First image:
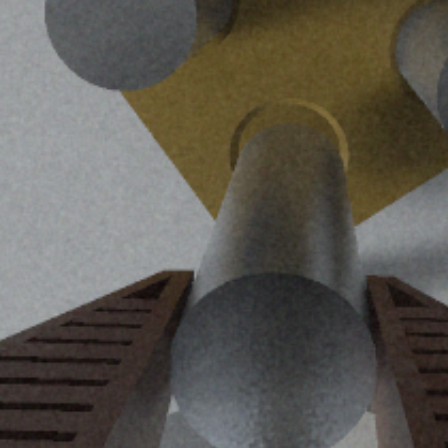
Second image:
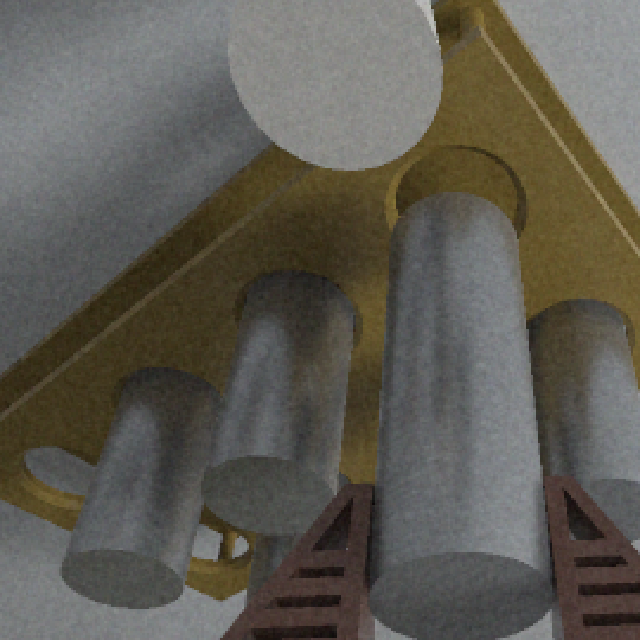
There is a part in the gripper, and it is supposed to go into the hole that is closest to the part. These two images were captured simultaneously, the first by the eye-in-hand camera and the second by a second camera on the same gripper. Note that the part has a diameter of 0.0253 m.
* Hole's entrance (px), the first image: [289, 156]
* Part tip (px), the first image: [290, 175]
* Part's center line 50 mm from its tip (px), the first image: [282, 268]
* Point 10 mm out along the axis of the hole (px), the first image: [287, 168]
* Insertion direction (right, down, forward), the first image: [-0.02, -0.18, 0.98]
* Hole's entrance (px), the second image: [456, 212]
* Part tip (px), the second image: [454, 249]
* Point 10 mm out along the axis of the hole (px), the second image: [457, 240]
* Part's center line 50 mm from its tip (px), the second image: [458, 441]
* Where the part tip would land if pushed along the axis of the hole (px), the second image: [453, 209]
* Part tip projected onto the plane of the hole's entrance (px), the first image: [291, 158]

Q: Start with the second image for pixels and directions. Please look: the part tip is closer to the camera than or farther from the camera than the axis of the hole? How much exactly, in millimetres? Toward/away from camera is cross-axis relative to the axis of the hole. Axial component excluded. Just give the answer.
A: Closer, 0.6 mm

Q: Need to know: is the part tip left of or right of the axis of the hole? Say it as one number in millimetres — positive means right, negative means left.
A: -0.7

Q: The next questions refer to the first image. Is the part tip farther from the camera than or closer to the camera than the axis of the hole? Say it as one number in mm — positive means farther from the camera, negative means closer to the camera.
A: 0.6

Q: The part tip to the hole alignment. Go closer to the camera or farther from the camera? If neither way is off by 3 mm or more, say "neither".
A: neither
